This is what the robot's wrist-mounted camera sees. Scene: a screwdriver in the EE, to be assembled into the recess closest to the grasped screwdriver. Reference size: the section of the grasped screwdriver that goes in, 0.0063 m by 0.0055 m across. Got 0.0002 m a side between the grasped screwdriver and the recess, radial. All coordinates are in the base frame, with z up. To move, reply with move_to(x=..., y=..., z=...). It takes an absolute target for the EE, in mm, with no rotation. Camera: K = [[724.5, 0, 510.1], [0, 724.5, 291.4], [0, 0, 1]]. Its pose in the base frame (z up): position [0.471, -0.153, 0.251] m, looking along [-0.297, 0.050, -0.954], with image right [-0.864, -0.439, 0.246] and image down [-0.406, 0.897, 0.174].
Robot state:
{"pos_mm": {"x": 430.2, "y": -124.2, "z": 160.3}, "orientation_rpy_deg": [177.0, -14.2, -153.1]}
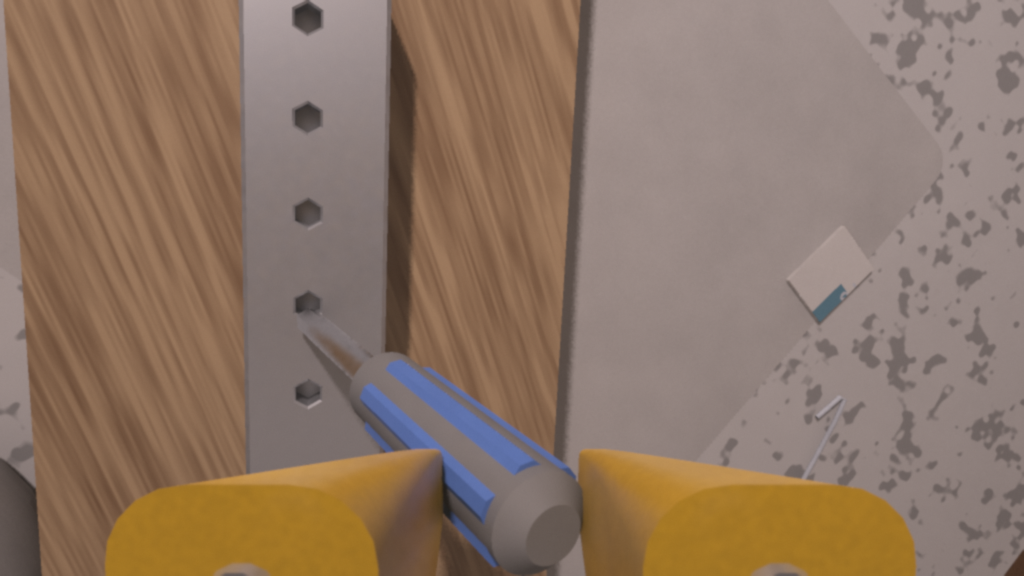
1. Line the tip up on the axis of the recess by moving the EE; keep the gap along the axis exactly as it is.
move_to(x=431.5, y=-126.9, z=160.3)
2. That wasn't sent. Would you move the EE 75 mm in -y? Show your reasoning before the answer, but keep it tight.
Now at {"x": 430.2, "y": -124.2, "z": 160.3}
Move by {"x": 0.0, "y": -75.0, "z": 0.0}
x: 430.2 + 0.0 = 430.2
y: -124.2 - 75.0 = -199.2
z: 160.3 + 0.0 = 160.3
Answer: move_to(x=430.2, y=-199.2, z=160.3)
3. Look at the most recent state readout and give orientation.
[177.0, -14.2, -153.1]
